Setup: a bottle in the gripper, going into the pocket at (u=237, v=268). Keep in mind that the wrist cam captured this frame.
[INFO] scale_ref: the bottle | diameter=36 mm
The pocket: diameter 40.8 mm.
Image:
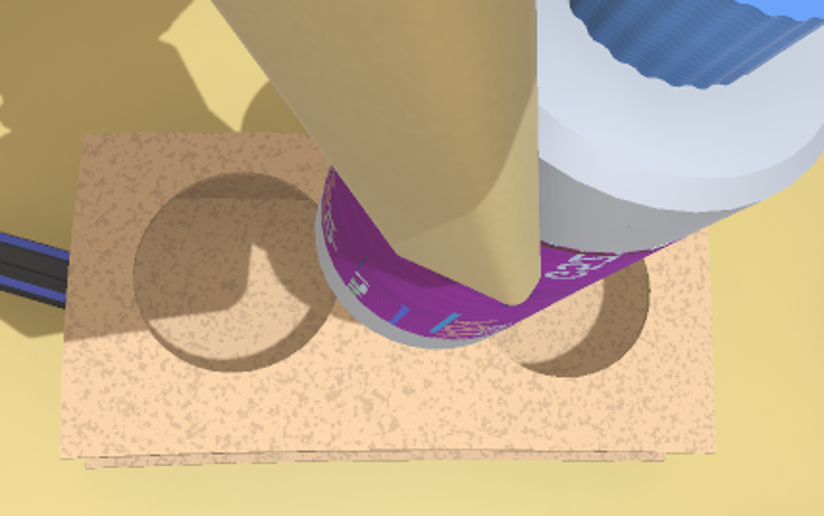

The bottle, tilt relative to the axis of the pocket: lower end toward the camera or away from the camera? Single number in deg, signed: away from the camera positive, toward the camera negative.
2.8

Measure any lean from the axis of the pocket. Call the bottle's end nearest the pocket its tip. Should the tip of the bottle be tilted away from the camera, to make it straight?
No

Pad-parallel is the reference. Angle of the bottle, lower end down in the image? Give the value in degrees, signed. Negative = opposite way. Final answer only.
-2.4

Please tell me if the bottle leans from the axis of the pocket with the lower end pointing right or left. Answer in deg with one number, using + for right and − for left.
-1.8

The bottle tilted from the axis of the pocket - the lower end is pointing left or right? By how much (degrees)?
left, 1.8°
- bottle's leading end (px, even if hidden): x=433, y=235
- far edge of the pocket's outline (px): x=266, y=174
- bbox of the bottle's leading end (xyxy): [327, 138, 533, 337]
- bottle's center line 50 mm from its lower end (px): x=549, y=105
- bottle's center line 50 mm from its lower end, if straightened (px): x=540, y=80
